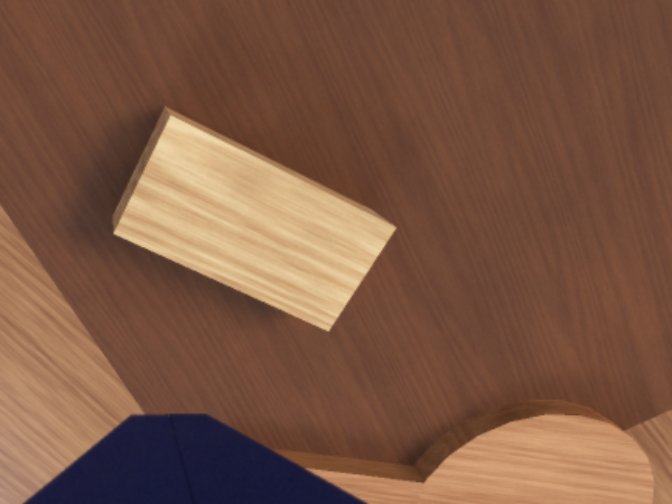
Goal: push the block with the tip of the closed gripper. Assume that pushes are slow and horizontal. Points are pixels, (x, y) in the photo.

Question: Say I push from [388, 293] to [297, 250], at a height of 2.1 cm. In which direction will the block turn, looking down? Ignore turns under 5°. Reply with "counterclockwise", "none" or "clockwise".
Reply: none
